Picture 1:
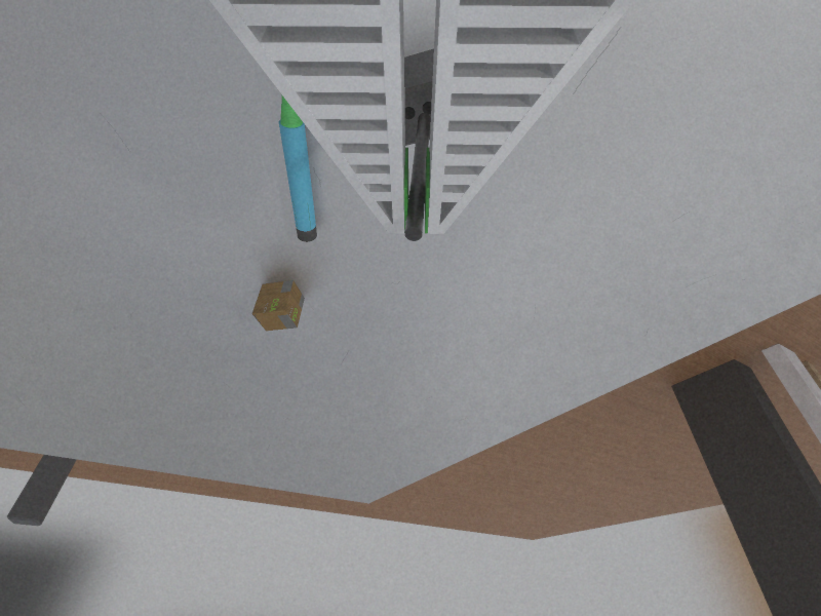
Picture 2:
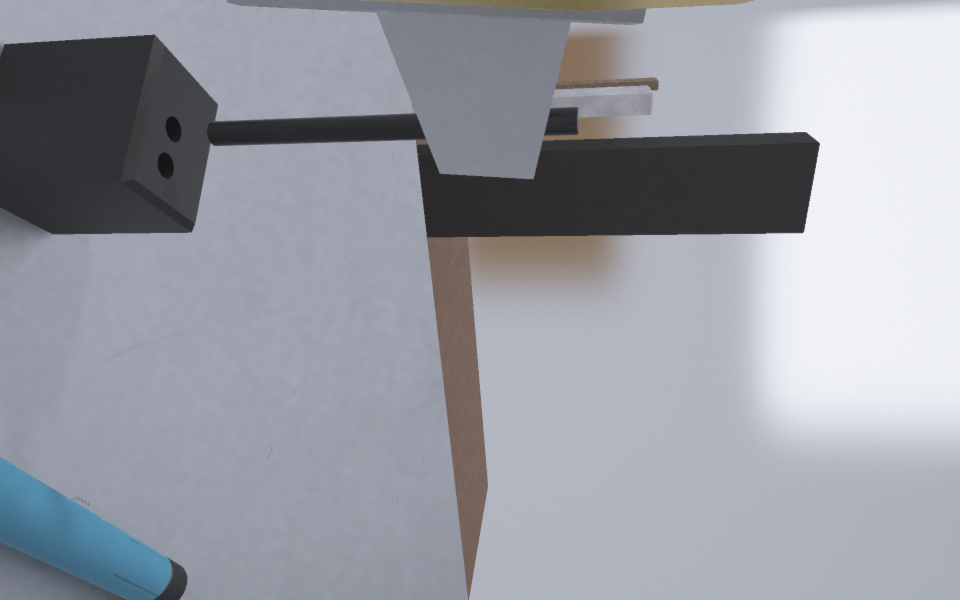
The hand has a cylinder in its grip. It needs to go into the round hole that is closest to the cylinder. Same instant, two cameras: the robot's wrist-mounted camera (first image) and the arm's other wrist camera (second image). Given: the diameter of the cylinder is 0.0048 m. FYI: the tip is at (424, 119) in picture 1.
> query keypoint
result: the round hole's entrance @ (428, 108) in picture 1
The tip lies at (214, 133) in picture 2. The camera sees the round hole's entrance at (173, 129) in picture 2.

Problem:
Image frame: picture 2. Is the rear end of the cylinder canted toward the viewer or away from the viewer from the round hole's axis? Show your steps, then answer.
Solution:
If it were straight, the cylinder would be seen about 60° from end-on
It's seen about 57° from end-on
Its rear end leans 60 - 57 = 3° toward the viewer, so its tip points away from the viewer
Answer: Toward
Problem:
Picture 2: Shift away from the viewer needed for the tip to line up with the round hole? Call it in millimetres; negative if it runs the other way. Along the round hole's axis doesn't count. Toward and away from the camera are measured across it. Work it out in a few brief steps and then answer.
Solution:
Picture 2: tip at (214, 133), round hole at (173, 129)
Picture 1: tip at (424, 119), round hole at (428, 108)
Let g be the gap along the axis, d the offset away from picture 2's camera, and s the offset downward in picture 2
s ≈ 1.1 mm
In picture 2 it looks 7.2 mm out along the axis: 0.84 g + 0.54 d = 7.2
In picture 1 it looks -1.7 mm across the axis (right is positive): 0.7 d - 0.71 s = -1.7
Solving: g = 9.4 mm, d = -1.3 mm
Answer: 1.3
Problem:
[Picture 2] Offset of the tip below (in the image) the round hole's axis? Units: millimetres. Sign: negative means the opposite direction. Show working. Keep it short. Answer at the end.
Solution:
Tip at (214, 133), round hole at (173, 129)
Gap along the axis ≈ 9.4 mm
Pushed straight in, it lands at (170, 135)
Its miss has a component of 6.0 px toward the bottom of the picture
Scale that way ≈ 5.24 px/mm
Offset = 6.0 / 5.24 = 1.1 mm
Answer: 1.1
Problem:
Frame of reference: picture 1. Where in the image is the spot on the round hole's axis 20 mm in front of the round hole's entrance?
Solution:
(429, 132)
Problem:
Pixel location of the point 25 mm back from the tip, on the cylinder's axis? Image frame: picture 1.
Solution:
(421, 150)
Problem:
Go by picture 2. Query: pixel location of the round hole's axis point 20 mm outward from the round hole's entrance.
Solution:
(267, 125)
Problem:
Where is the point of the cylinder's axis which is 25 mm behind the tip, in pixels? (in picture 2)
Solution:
(333, 129)
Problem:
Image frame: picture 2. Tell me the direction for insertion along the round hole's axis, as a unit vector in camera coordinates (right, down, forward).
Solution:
[-0.99, 0.00, 0.15]
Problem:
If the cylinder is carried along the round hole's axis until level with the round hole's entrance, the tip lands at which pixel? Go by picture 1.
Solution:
(424, 107)
